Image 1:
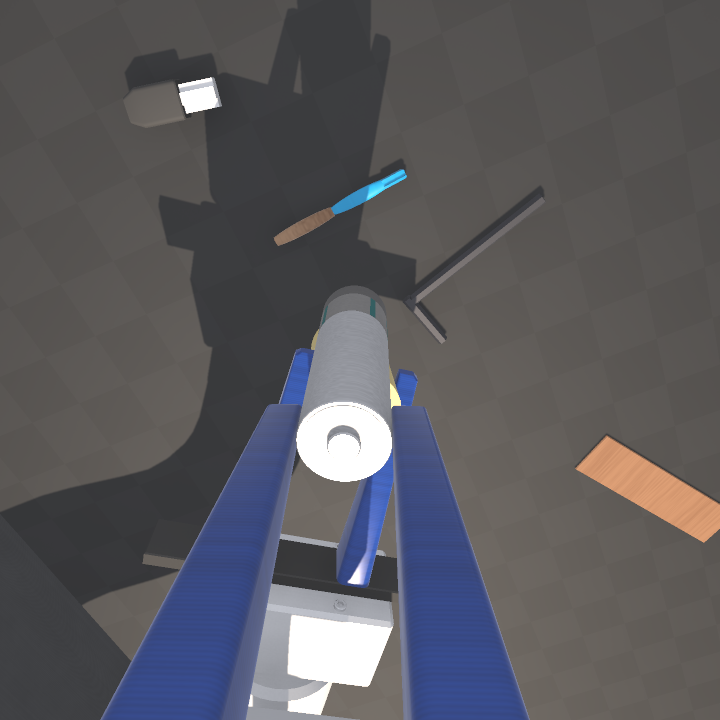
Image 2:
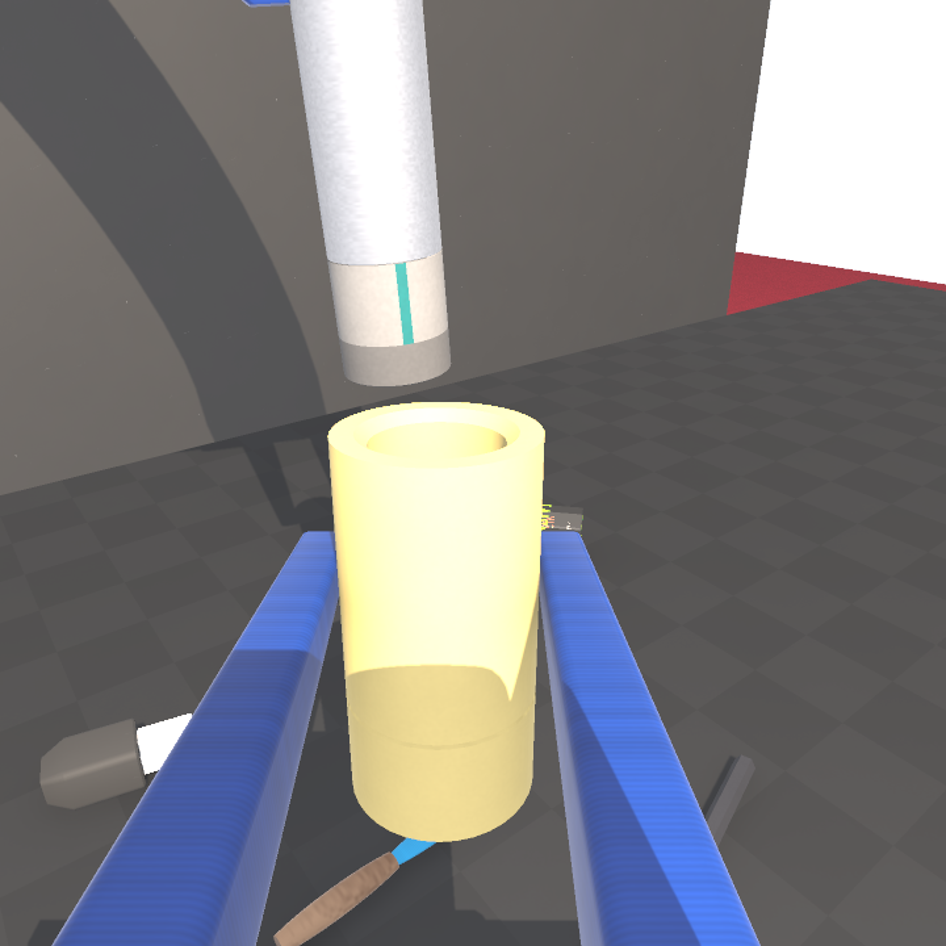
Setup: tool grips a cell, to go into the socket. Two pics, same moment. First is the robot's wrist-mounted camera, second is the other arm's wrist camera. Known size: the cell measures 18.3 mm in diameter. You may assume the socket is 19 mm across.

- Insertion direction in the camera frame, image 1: [-0.07, -0.36, 0.93]
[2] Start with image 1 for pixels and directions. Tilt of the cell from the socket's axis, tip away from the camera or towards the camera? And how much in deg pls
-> Towards, 4°
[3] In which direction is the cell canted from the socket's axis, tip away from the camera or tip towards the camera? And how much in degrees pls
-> Towards, 4°
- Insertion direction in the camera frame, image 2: [0.00, 0.93, 0.36]
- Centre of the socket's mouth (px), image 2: (437, 430)
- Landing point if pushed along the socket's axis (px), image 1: (354, 314)
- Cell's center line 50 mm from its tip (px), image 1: (347, 403)
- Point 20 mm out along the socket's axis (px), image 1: (359, 444)
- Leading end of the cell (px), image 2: (398, 369)
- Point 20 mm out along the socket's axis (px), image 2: (434, 278)
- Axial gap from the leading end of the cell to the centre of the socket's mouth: 1 mm
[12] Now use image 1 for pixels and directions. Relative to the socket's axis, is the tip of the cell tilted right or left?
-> Right
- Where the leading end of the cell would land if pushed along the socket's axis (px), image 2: (398, 376)
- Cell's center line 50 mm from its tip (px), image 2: (360, 34)
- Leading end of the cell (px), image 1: (354, 315)
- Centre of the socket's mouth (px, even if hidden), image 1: (355, 413)
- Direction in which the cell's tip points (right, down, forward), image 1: [0.02, -0.44, 0.90]
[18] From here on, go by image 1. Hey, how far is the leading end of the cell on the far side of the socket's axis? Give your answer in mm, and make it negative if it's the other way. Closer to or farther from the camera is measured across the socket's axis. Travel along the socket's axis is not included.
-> -32
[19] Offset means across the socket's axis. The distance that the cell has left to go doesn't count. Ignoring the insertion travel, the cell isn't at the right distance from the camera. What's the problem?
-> It's too close to the camera.
